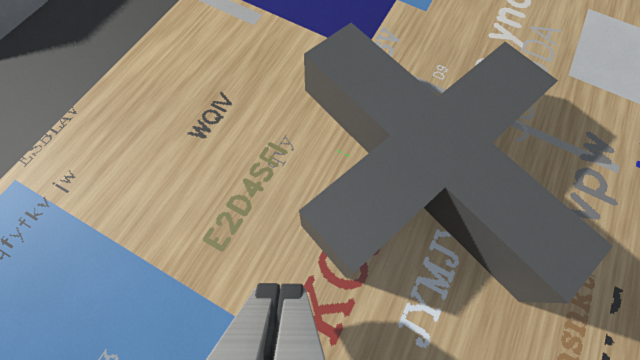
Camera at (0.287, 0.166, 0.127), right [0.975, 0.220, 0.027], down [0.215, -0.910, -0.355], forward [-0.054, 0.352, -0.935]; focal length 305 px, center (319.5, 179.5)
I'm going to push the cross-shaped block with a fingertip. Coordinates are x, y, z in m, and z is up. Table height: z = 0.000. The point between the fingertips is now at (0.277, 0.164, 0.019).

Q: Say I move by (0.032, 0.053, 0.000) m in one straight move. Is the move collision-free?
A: No.

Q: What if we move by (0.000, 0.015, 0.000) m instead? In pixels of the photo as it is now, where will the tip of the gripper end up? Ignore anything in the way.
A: (292, 248)

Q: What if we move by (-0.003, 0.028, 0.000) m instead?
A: (293, 211)

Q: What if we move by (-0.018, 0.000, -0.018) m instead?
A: (240, 284)
